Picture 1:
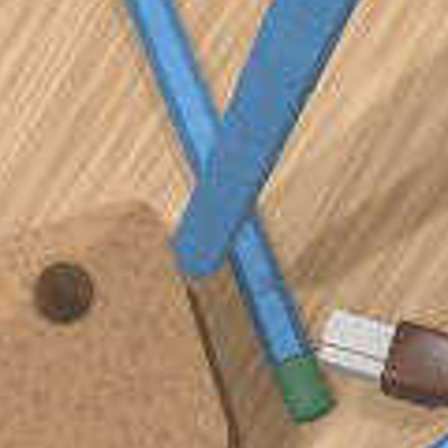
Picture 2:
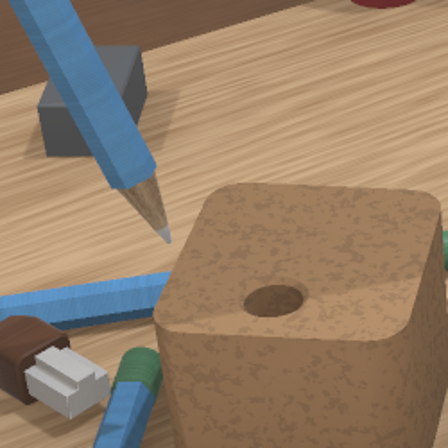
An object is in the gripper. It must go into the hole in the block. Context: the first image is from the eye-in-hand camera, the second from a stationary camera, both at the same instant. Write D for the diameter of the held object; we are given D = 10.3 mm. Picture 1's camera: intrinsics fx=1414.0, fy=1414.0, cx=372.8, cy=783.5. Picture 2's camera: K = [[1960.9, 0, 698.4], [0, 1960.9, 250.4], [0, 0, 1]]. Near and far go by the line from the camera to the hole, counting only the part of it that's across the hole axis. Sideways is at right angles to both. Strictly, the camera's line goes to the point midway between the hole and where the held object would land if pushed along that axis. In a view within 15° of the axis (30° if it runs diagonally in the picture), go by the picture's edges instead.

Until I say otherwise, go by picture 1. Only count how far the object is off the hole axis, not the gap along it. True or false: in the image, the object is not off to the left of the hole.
True
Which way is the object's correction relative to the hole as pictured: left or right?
Left
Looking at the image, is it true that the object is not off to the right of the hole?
No
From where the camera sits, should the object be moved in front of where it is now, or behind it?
behind
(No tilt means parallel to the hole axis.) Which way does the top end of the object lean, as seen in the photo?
Right
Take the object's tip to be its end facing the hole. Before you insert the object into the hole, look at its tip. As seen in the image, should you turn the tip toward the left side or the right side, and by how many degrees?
The right side, 19 degrees
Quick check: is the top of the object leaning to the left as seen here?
No.
